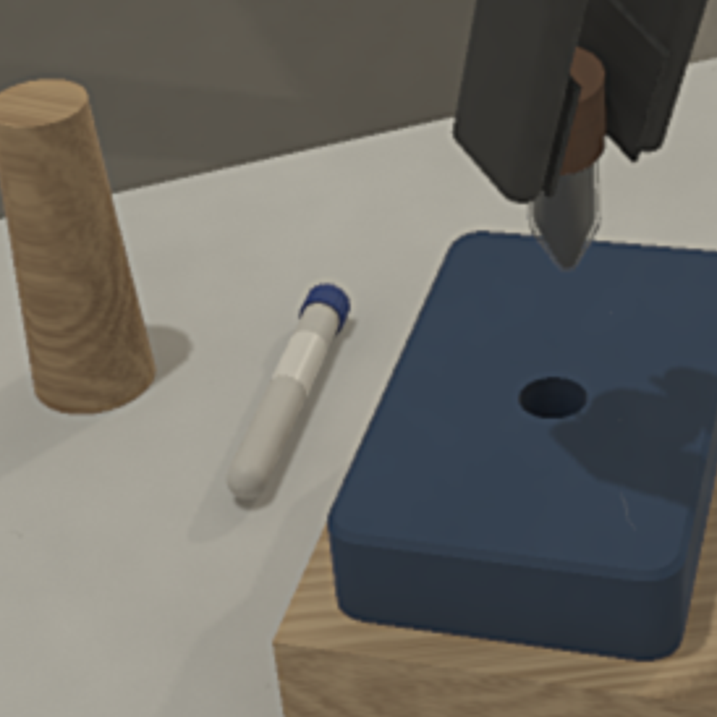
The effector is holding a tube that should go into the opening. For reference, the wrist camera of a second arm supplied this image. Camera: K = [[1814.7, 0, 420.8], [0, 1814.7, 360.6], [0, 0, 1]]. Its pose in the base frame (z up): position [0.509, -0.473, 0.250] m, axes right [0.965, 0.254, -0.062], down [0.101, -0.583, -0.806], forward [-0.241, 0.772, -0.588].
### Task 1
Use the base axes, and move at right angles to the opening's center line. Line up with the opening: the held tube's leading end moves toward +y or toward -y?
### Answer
+y
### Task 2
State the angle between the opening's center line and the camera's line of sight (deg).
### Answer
53°
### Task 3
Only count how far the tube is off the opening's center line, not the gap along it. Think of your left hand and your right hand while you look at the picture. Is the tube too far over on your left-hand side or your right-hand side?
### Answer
It's too far over on the right-hand side.
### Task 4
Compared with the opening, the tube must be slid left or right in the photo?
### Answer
Left
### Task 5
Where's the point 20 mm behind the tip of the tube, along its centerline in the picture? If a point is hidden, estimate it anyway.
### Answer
(562, 179)
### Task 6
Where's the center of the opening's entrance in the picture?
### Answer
(552, 397)
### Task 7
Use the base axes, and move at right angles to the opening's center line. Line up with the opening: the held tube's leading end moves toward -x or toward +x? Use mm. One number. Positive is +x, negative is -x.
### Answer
-4
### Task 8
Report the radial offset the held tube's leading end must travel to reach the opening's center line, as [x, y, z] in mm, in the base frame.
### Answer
[-3.8, 3.6, 0.0]
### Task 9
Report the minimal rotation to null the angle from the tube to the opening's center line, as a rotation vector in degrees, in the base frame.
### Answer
[-13, -1, 0]
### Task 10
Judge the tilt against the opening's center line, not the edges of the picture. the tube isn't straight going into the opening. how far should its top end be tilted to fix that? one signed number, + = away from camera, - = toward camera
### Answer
+13°
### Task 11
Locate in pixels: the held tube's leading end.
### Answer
(567, 266)
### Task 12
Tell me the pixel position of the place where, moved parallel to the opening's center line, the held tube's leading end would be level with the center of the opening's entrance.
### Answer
(569, 412)
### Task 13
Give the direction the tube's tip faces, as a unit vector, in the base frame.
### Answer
[-0.02, 0.22, -0.98]
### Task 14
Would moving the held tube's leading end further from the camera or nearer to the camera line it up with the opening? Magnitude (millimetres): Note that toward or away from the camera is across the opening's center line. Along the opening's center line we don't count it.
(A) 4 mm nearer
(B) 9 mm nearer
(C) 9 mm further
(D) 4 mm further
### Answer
D
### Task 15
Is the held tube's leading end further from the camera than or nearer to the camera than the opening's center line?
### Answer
nearer
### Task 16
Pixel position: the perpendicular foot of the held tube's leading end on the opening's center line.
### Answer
(549, 252)
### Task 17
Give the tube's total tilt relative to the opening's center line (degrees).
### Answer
13°
